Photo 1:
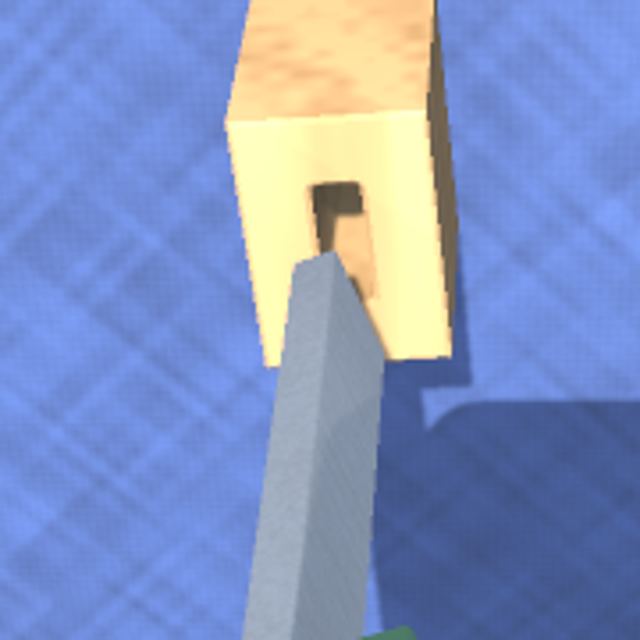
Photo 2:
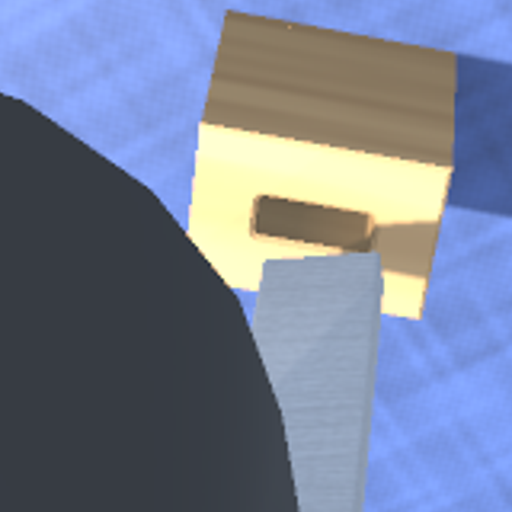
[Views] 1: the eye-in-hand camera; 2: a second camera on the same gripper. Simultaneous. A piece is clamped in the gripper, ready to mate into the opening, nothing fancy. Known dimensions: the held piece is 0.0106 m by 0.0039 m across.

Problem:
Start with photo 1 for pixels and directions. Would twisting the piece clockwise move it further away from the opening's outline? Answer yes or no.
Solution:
No
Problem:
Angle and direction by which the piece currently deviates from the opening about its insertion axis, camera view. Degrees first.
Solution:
16.1° counterclockwise
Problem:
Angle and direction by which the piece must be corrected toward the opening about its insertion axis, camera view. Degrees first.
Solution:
16.1° clockwise
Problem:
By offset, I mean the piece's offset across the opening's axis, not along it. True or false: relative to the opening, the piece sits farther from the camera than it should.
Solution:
True
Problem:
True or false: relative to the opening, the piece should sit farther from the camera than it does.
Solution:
False
